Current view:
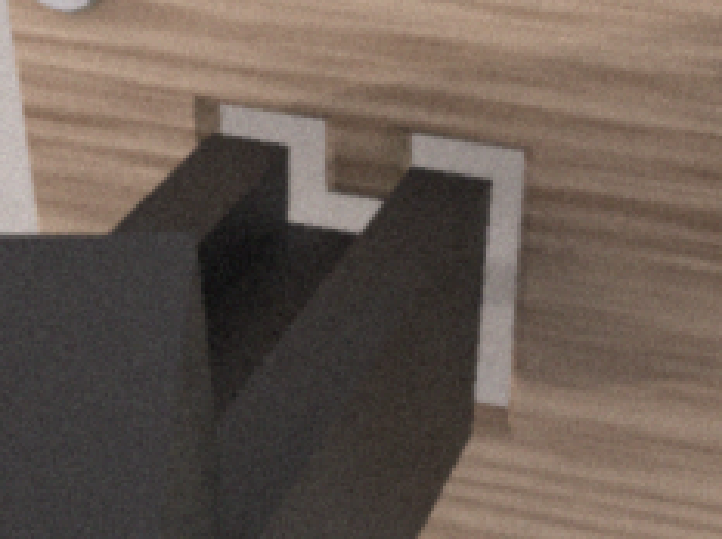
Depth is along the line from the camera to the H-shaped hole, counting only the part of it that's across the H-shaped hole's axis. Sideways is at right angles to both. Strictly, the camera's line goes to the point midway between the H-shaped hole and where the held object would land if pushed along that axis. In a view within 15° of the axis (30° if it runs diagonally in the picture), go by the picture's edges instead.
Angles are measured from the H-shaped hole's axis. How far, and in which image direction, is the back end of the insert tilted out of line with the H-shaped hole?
3° to the left

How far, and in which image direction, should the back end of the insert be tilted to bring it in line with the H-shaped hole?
3° to the right

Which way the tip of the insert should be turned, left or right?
It should be turned to the left.

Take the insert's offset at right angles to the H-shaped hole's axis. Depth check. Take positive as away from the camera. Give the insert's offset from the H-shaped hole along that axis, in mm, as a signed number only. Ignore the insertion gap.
-1.5

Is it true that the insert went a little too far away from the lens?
No

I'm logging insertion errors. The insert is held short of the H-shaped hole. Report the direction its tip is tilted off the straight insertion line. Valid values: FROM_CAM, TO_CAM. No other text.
FROM_CAM

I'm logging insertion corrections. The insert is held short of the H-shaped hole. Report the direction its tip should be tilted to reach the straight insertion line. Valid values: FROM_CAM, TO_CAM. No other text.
TO_CAM
